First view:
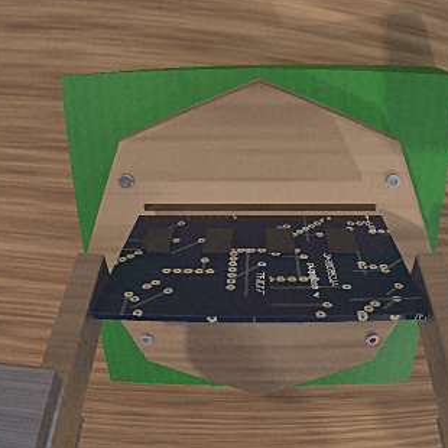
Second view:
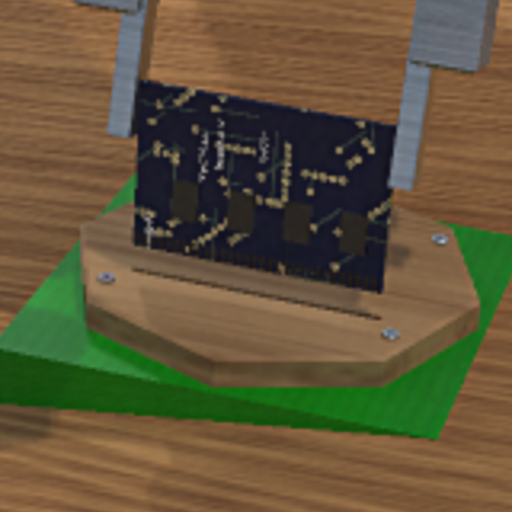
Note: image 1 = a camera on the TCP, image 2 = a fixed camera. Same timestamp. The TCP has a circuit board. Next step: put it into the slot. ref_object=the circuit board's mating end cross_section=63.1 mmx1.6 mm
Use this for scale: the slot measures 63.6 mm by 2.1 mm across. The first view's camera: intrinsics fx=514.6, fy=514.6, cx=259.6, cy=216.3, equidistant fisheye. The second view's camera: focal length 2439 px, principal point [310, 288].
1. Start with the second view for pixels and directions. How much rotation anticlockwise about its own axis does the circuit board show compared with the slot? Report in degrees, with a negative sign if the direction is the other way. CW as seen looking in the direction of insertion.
0

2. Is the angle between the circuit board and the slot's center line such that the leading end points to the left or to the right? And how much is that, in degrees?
0 degrees
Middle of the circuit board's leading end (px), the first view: [260, 217]
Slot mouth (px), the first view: [260, 207]
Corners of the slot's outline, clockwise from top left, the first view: [145, 203], [374, 203], [373, 210], [146, 210]
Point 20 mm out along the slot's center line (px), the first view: [260, 241]
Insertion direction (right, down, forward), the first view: [0.00, -0.42, 0.91]
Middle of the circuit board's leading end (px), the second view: [256, 268]
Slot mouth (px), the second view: [255, 293]
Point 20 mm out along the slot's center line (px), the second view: [260, 220]
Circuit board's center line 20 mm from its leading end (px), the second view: [261, 194]
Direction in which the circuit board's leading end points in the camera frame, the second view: [-0.07, 0.88, 0.47]
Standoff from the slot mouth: 7.0 mm
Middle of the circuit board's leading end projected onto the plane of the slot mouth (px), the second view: [254, 293]
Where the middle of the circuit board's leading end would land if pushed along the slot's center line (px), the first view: [260, 206]

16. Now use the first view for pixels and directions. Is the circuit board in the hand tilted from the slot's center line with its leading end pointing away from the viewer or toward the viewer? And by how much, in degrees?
0 degrees
